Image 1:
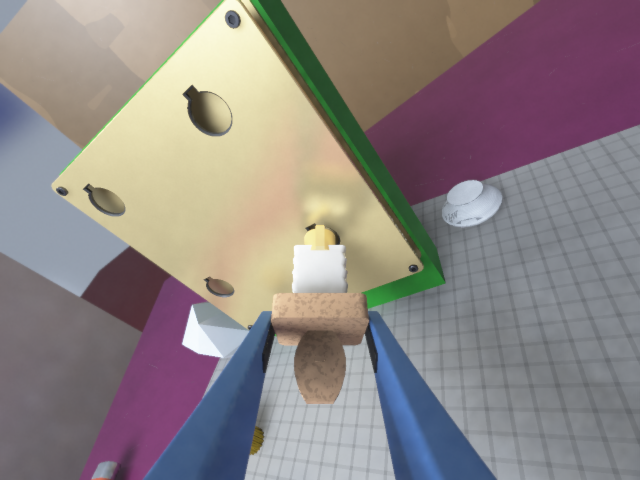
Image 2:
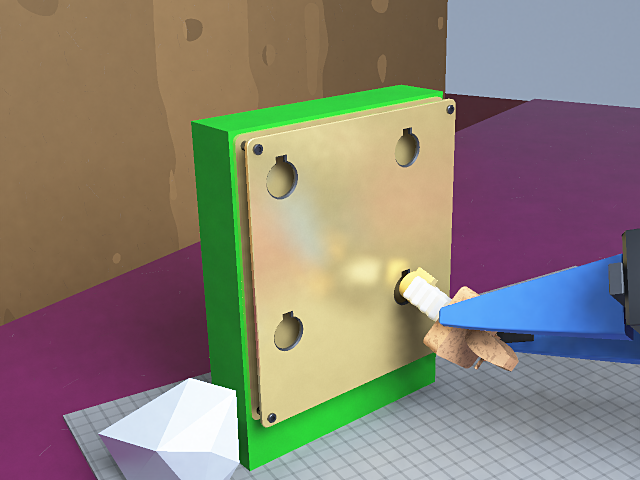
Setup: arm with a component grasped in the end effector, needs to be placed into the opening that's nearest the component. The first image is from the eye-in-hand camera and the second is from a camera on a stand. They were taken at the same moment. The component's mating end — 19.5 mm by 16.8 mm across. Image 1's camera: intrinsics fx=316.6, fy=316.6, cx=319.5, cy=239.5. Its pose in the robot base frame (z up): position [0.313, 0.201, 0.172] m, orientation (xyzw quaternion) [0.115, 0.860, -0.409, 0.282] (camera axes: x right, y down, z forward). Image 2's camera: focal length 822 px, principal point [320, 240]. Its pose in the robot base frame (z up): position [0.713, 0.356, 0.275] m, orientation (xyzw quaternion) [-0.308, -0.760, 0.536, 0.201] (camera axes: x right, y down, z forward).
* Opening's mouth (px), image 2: [405, 289]
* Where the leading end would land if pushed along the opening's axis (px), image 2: [407, 282]
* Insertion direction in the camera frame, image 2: [-0.63, -0.25, 0.73]
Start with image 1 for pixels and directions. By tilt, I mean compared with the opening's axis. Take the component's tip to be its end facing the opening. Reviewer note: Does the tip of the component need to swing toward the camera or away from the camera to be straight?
The tip needs to swing 13° away from the camera.
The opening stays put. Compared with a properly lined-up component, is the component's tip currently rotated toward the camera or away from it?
The tip is rotated 13° toward the camera.
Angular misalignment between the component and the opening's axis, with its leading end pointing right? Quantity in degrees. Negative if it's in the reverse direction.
-6
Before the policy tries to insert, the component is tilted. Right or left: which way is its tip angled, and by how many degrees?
Left, 6 degrees
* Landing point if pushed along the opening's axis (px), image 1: [320, 234]
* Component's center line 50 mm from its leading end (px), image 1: [319, 327]
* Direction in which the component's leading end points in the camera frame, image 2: [-0.57, -0.48, 0.67]
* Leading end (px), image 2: [409, 283]
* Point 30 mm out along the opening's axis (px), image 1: [317, 281]
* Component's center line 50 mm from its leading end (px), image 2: [469, 331]
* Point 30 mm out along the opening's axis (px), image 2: [443, 305]
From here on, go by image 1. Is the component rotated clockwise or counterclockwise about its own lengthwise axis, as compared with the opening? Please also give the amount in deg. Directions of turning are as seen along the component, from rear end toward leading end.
Clockwise, 36°
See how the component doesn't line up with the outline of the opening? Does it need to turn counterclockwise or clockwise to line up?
counterclockwise
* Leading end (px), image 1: [319, 237]
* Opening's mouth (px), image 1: [323, 240]
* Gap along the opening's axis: 2.1 mm
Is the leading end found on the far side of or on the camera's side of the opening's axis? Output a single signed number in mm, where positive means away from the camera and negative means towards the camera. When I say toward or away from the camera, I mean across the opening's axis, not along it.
-3.9
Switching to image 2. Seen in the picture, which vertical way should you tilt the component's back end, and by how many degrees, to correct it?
Up, 13°
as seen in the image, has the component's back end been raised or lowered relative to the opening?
it's been lowered.
